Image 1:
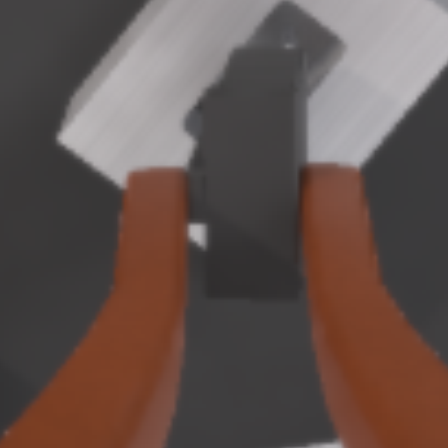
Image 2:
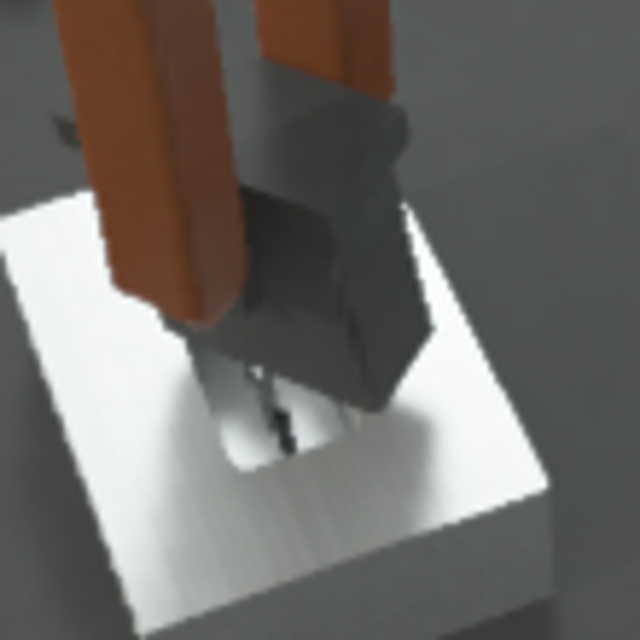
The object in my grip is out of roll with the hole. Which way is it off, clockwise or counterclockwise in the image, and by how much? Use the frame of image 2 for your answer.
Counterclockwise, by 39°.
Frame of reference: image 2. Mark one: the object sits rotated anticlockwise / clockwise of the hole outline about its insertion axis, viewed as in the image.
anticlockwise
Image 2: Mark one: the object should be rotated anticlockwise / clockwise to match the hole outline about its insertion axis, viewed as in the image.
clockwise
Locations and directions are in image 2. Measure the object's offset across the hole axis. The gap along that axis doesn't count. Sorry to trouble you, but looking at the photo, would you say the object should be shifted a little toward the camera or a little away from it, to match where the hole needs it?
away
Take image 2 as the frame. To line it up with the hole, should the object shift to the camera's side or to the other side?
the other side
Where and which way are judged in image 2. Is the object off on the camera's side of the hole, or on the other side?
the camera's side
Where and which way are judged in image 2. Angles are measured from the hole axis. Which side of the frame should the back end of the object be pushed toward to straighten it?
Right
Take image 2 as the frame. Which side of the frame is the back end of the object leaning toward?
Left
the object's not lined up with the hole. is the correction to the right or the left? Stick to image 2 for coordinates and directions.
to the left
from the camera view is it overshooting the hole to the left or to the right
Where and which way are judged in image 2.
to the right
